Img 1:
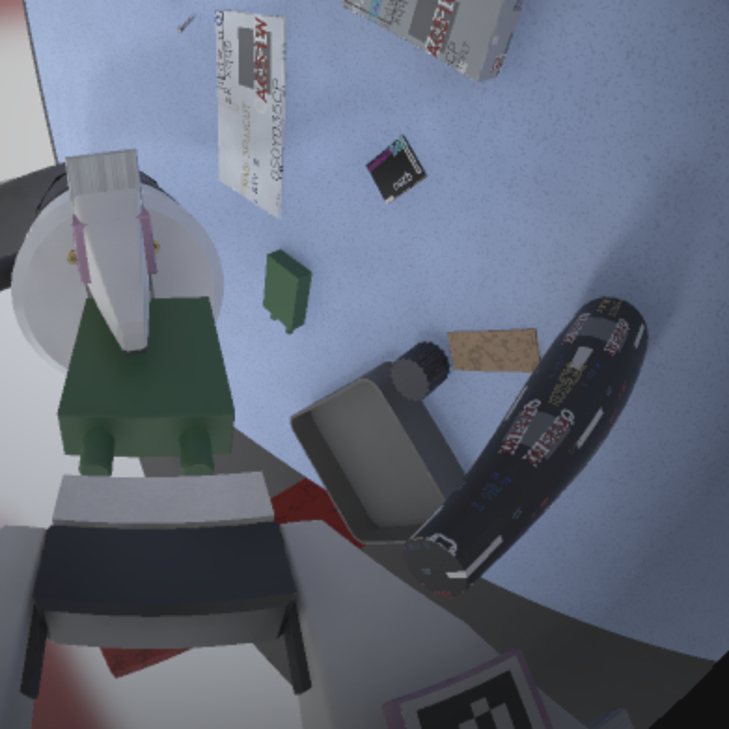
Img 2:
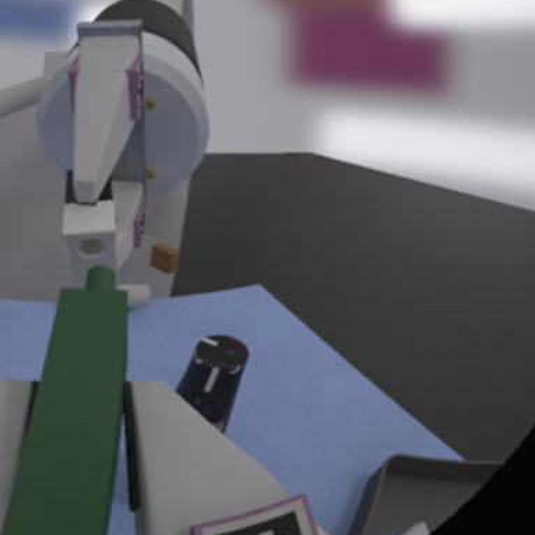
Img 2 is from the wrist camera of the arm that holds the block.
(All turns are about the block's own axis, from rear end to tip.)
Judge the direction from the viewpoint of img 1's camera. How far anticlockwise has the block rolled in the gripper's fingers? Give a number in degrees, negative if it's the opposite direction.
-6
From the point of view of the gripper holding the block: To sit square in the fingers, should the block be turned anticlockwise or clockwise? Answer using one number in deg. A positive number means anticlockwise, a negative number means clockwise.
-6
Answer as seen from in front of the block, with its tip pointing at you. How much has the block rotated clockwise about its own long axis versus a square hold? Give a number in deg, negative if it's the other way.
6
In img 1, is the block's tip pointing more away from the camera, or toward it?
Toward
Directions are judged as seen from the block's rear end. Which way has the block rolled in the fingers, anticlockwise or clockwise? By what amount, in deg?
6 deg anticlockwise
